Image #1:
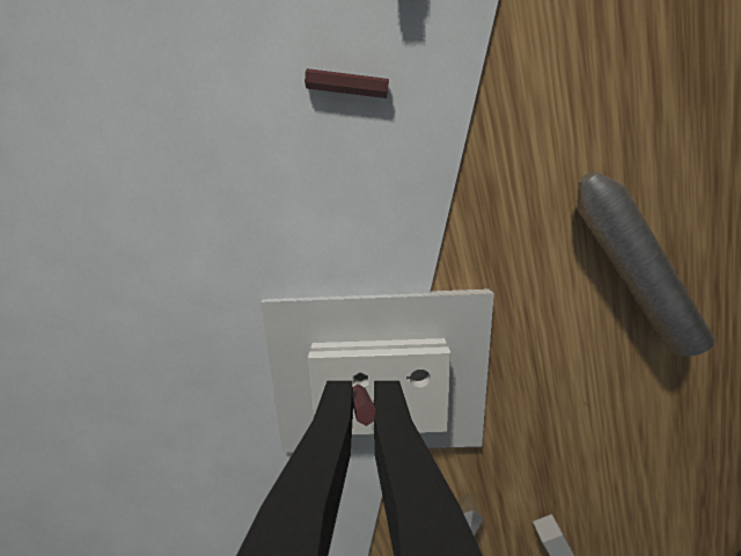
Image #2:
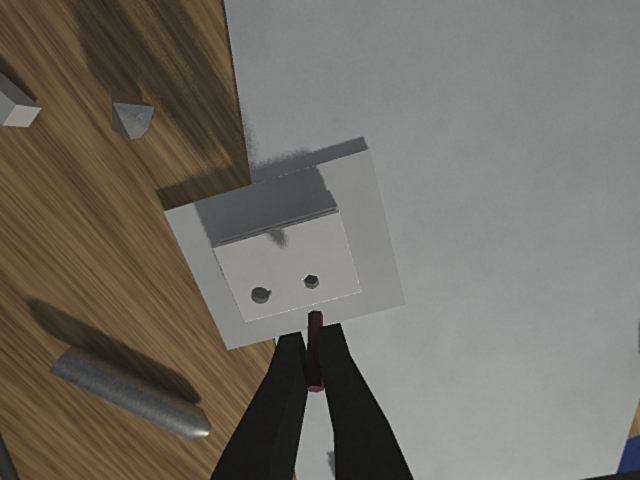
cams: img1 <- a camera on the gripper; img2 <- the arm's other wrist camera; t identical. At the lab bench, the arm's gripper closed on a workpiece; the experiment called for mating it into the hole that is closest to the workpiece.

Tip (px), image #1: [357, 392]
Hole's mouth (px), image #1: [360, 380]
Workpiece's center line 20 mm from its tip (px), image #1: [362, 404]
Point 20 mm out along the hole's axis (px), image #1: [359, 409]
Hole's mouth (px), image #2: [311, 281]
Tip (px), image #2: [315, 314]
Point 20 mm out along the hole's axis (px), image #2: [310, 301]
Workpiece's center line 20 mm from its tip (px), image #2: [315, 357]
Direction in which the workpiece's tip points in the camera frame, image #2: [0.00, -0.68, 0.73]
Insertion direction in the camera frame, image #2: [0.00, -0.30, 0.95]
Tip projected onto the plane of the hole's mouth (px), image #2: [315, 294]
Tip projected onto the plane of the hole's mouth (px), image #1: [359, 366]

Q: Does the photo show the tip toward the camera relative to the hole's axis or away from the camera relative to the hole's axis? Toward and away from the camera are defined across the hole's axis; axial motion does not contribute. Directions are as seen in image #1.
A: Toward

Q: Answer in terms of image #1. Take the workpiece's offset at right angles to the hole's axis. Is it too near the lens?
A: Yes

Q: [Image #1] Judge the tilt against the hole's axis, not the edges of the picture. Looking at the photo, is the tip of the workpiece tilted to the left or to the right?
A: To the left.

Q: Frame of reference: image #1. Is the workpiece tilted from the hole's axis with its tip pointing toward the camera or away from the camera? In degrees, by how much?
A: 25° away

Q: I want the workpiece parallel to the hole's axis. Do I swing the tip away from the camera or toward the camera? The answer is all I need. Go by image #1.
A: Toward

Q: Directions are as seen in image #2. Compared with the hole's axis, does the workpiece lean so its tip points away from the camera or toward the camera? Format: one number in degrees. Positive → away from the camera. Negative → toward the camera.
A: -26
